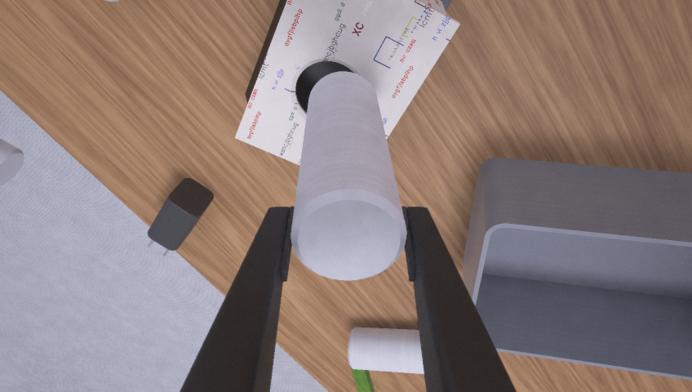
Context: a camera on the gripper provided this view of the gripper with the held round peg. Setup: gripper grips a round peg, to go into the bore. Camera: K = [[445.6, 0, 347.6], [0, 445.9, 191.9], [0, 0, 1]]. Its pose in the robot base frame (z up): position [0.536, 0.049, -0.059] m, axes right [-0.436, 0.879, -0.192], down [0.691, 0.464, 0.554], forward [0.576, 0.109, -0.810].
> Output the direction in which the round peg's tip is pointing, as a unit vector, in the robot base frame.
[0.12, -0.18, -0.98]

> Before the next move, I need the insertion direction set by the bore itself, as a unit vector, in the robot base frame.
[0.00, -0.15, -0.99]

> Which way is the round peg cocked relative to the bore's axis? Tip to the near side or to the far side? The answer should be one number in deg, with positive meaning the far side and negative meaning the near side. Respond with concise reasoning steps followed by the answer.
Tip at [343, 104]
50 mm back along its center line: [345, 154]
If it were straight, that would be at [333, 165]
The difference has a component of 12.2 px to the near side
At about 2.23 px/mm, that's 12.2 / 2.23 = 5.5 mm
Its tail end leans asin(5.5 / 50) = 6° that way, so its tip points to the far side
So: 6

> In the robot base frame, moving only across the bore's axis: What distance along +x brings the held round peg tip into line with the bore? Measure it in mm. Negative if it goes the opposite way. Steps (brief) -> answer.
Move right ≈ -7.5 mm, along [-0.27, 0.95, -0.14]
Move to the far side ≈ 1.2 mm, along [0.96, 0.27, -0.04]
x: -7.5 × -0.27 + 1.2 × 0.96 = 3.2 mm
So: 3.2

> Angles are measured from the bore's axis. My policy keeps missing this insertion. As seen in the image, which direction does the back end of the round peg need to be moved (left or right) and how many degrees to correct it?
Left, 4 degrees

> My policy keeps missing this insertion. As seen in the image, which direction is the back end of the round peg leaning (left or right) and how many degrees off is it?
Right, 4 degrees

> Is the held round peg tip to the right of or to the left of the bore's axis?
right

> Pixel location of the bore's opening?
[328, 95]

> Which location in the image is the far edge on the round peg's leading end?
[338, 131]

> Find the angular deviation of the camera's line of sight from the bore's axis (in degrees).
27

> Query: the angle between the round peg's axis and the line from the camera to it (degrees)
21

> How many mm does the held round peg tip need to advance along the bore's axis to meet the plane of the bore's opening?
8.5 mm

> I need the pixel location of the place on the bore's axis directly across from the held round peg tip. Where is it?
[326, 103]

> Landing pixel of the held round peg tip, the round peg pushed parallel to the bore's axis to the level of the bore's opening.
[344, 95]
